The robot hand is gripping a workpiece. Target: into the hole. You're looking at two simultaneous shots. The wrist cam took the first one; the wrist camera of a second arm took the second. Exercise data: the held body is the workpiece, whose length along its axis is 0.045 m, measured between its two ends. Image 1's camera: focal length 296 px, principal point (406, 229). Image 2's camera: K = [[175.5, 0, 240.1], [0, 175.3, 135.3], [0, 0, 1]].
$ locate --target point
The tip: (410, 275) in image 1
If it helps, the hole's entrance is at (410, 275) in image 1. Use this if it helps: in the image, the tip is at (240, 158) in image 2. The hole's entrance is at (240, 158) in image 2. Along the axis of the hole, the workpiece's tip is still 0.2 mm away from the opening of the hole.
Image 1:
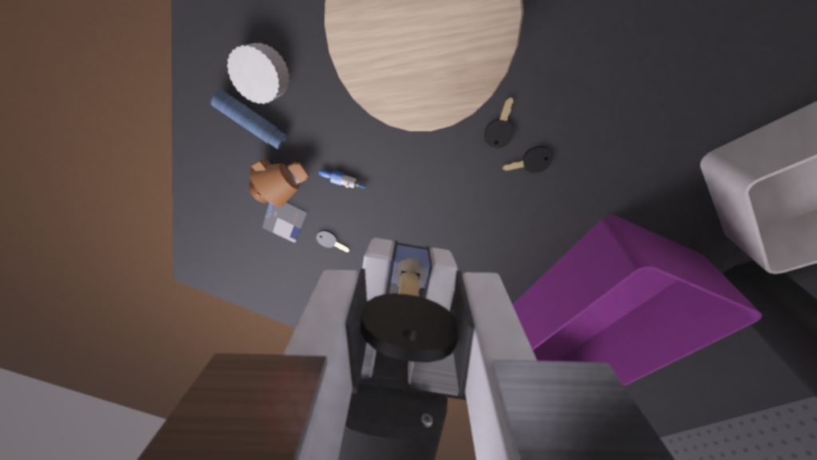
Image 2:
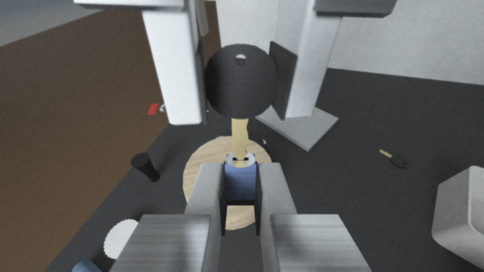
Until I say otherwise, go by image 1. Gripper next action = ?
It's lined up and straight, so guide it straight in.

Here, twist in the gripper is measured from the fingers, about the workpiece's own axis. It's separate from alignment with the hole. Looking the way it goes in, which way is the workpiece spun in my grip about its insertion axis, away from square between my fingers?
Clockwise

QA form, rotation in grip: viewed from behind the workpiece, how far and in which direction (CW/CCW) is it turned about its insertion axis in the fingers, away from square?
9° CW
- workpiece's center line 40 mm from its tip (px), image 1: (409, 341)
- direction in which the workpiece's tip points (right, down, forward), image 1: [0.02, -0.25, 0.97]
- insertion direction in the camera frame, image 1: [0.02, -0.26, 0.97]
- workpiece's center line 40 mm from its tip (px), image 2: (240, 59)
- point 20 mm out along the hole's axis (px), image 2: (240, 115)
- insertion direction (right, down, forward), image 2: [0.00, 0.90, 0.43]
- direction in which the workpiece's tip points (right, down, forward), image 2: [0.00, 0.90, 0.43]
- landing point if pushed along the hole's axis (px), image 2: (240, 158)
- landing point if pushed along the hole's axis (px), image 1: (410, 274)
